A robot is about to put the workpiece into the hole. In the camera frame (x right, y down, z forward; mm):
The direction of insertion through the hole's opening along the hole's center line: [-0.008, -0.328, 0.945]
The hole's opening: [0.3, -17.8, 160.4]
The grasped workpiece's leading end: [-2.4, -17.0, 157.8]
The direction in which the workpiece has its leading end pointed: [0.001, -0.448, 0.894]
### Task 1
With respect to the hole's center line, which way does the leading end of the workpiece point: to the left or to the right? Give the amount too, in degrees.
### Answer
0°
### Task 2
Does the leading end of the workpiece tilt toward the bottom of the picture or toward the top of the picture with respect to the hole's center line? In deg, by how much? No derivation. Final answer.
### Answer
7° up
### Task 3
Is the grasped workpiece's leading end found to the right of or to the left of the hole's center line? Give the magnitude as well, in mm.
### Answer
2.7 mm left
